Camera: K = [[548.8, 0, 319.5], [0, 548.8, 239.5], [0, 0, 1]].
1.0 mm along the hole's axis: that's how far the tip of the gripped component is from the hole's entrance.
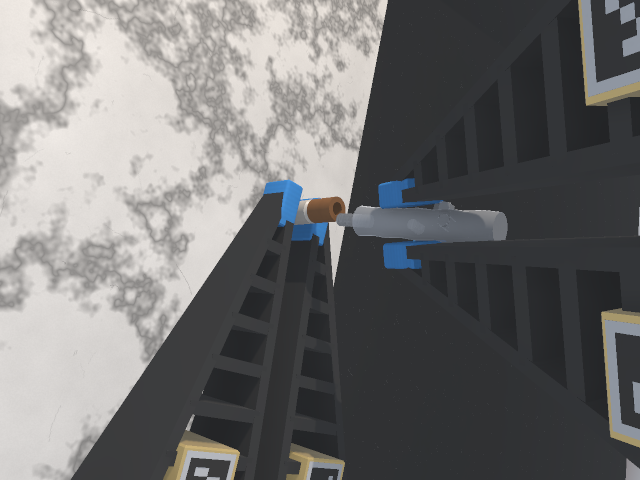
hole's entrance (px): [337, 209]
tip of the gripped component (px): [340, 219]
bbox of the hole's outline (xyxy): [333, 202, 341, 215]
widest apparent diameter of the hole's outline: 14 px
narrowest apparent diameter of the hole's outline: 9 px
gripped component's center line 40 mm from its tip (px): [463, 226]
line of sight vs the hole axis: 49°
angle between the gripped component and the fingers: 26°
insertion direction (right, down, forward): [-0.73, 0.04, 0.68]
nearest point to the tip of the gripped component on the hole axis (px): [340, 208]
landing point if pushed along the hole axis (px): [337, 219]
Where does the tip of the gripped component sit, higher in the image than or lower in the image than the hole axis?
lower
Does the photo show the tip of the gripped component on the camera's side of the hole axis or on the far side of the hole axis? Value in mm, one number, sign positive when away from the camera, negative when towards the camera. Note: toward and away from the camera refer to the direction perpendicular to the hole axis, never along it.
0
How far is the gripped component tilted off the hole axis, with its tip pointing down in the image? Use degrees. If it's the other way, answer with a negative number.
-6
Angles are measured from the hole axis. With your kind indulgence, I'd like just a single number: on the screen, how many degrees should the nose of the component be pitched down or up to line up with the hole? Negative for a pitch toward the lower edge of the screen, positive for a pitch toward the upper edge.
-6°
